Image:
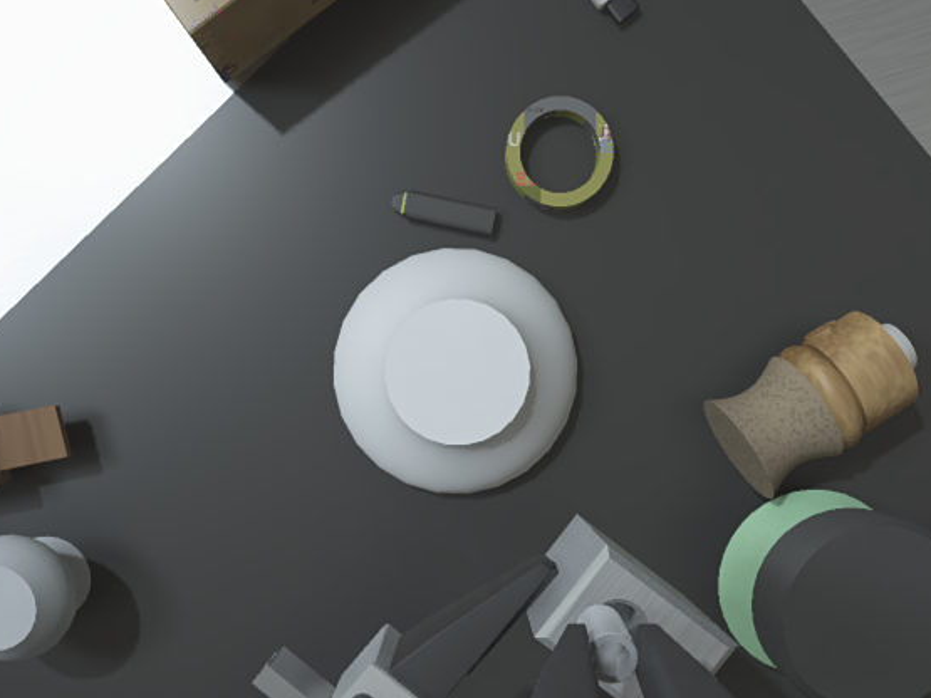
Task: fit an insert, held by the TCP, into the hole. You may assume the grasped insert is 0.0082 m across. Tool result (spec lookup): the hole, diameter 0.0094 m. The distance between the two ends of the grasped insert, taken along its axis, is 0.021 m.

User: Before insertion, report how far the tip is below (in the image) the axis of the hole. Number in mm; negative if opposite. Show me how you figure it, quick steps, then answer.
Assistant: Tip at (599, 627), hole at (618, 628)
Gap along the axis ≈ 9.8 mm
Pushed straight in, it lands at (592, 615)
Its miss has a component of 13.2 px toward the top of the picture
Scale that way ≈ 5.25 px/mm
Offset = 13.2 / 5.25 = 2.5 mm
=> -2.5

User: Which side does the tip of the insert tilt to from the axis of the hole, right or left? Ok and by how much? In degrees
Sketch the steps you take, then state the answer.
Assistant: Tip at (599, 627)
20 mm back along its center line: (611, 657)
If it were straight, that would be at (617, 657)
The difference has a component of 6.1 px left
At about 6.37 px/mm, that's 6.1 / 6.37 = 1.0 mm
Its back end leans asin(1.0 / 20) = 3° that way, so its tip points right
=> Right, 3°
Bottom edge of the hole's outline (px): (618, 652)
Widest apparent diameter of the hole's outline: 50 px
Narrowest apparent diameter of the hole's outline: 49 px
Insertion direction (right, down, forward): [0.00, -0.09, 1.00]
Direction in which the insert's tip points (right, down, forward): [0.05, -0.09, 1.00]
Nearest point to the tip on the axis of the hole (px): (627, 641)
